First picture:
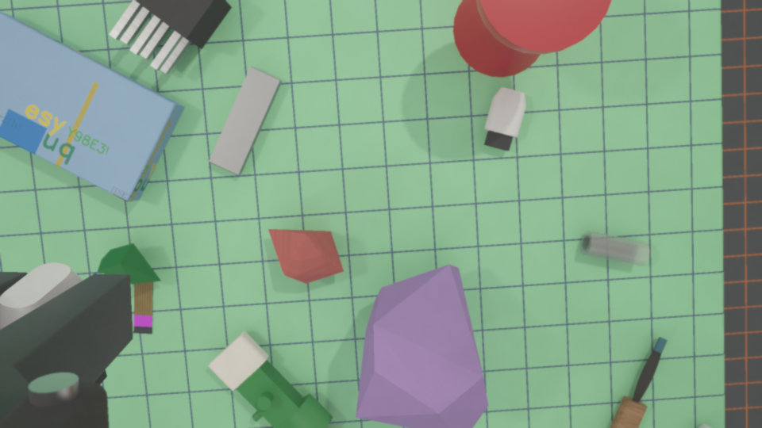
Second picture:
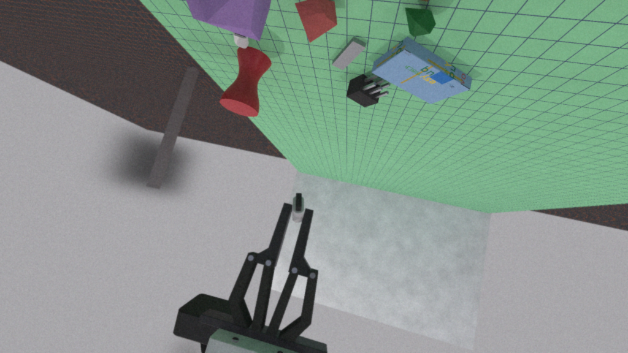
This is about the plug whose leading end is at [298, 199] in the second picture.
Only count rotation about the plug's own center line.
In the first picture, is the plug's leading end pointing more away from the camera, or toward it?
away
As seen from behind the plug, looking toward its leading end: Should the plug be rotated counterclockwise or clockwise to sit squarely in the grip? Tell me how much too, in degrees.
counterclockwise, 16°
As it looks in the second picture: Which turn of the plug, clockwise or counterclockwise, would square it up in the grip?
clockwise
